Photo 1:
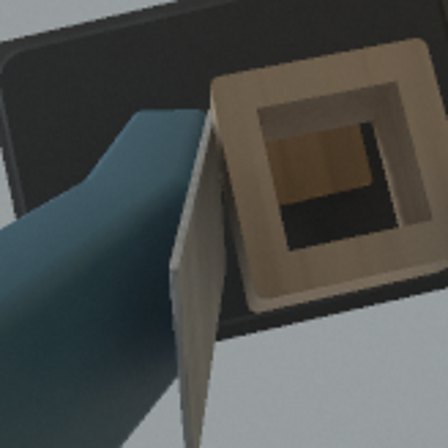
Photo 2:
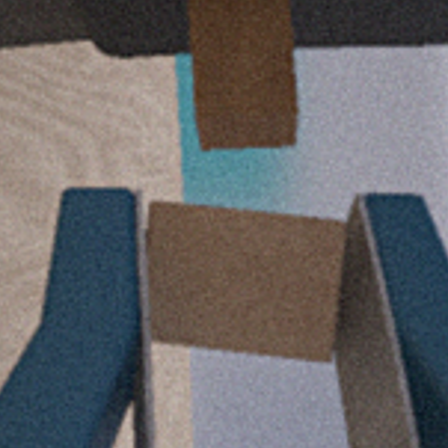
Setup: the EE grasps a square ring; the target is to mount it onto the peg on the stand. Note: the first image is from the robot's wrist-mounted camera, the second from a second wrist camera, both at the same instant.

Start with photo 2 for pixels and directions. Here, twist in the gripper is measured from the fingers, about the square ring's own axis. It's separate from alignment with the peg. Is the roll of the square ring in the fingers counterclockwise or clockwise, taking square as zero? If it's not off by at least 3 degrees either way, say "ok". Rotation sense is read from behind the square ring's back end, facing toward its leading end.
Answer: counterclockwise
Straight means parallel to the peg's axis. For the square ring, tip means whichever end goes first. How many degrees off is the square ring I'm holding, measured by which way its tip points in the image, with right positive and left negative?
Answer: 8°
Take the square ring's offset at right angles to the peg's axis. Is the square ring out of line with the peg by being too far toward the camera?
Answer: Yes
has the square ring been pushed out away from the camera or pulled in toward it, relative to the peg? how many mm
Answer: pulled in toward the camera, 7 mm
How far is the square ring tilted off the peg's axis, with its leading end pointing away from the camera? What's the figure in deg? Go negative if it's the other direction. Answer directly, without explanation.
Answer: -8
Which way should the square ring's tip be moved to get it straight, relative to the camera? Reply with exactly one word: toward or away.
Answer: away
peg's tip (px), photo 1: x=308, y=142
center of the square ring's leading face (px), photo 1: x=325, y=194
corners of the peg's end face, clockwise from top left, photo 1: x=244, y=102, x=348, y=78, x=372, y=182, x=268, y=206
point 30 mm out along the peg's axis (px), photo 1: x=305, y=121
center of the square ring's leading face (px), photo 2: x=248, y=220
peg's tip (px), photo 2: x=247, y=132
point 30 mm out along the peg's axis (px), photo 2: x=257, y=371
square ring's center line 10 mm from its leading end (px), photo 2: x=239, y=306
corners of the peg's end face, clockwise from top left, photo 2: x=194, y=116, x=299, y=112, x=295, y=147, x=201, y=151
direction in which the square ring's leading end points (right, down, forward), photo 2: [0.11, -0.99, -0.03]
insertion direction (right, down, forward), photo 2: [0.00, -0.99, 0.14]
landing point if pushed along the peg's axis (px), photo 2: x=242, y=113
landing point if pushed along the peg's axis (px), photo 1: x=324, y=195
